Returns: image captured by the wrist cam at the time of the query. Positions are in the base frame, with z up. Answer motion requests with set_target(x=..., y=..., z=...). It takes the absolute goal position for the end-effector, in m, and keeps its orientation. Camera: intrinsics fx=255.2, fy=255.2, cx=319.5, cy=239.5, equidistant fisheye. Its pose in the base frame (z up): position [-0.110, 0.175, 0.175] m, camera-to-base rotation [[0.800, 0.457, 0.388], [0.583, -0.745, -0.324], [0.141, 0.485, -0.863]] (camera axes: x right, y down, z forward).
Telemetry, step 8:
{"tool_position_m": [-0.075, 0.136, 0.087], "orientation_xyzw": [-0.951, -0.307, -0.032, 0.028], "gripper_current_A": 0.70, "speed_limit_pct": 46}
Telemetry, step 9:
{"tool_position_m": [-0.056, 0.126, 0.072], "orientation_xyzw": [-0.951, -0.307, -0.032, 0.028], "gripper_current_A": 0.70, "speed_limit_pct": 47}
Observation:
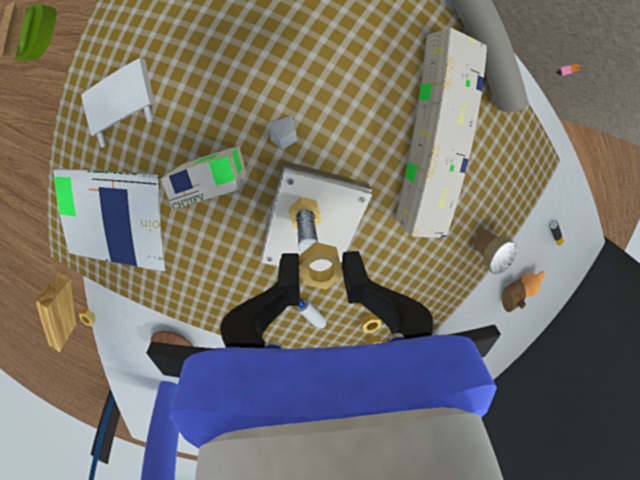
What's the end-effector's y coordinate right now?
0.126 m
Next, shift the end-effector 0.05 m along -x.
set_target(x=-0.106, y=0.126, z=0.072)
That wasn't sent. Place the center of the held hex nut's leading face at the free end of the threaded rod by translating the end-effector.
set_target(x=-0.059, y=0.123, z=0.057)
